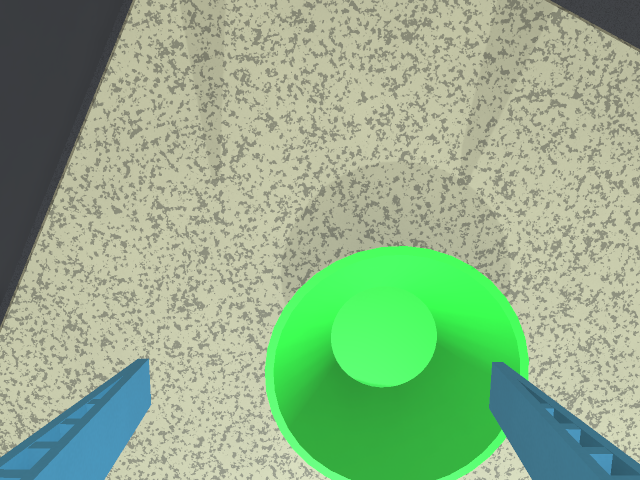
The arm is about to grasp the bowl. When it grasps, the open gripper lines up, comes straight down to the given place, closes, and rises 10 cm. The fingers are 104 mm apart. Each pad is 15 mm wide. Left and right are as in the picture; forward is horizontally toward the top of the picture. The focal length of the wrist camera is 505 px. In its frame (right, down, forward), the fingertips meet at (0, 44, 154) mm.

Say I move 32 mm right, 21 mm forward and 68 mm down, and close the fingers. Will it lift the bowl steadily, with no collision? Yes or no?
No
